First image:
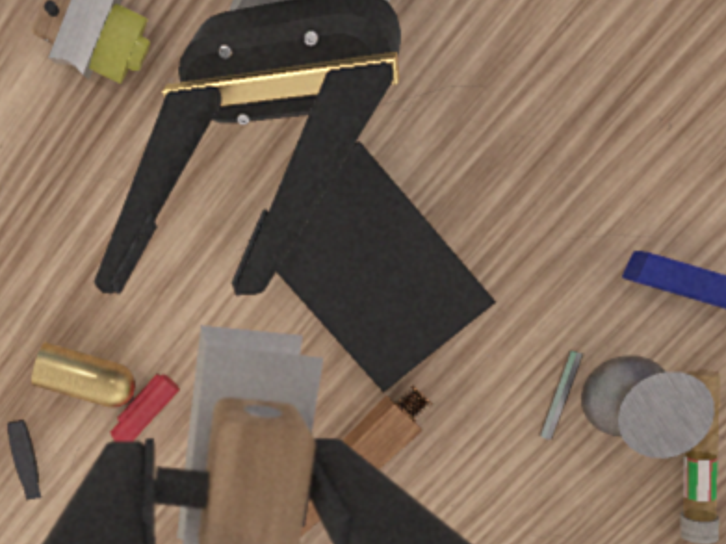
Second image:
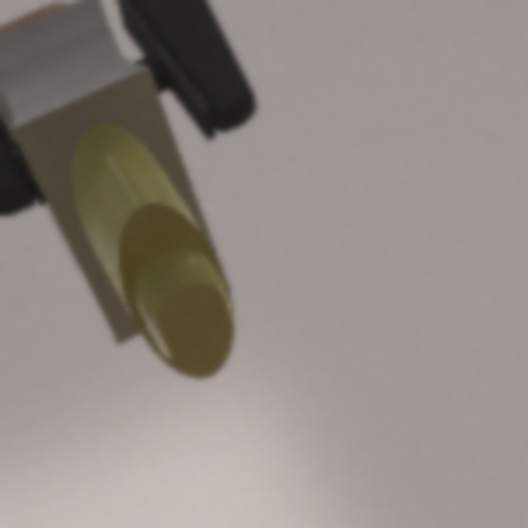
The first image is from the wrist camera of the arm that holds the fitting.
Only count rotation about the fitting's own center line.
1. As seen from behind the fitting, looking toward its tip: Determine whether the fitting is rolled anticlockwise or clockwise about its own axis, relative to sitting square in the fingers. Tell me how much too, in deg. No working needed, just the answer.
clockwise, 6°
